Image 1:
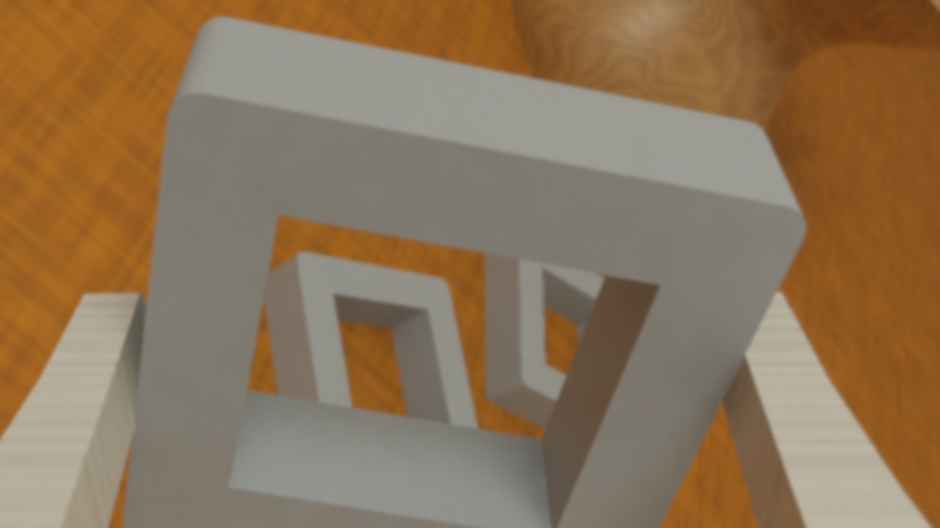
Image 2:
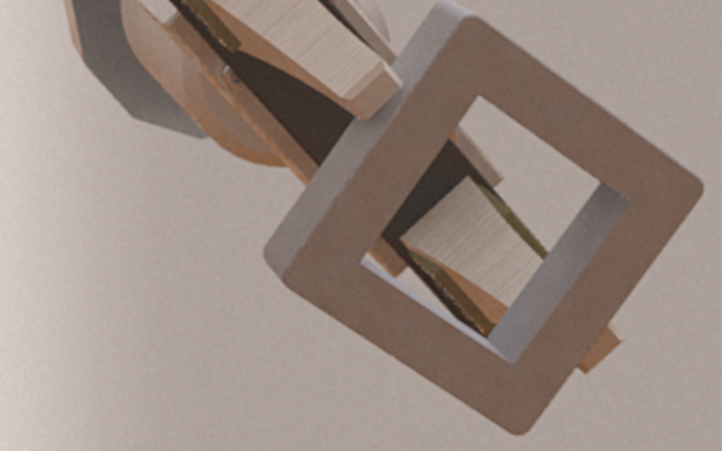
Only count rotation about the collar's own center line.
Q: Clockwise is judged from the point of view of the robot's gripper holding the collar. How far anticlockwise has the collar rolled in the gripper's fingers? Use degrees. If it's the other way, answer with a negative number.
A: -13

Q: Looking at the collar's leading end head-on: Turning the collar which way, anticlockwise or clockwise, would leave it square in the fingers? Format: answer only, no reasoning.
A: Clockwise

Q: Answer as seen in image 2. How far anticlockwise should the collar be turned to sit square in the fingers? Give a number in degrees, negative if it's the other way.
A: -13

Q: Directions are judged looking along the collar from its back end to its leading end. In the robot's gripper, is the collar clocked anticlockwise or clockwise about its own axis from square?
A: Clockwise

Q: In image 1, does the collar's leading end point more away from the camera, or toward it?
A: Away
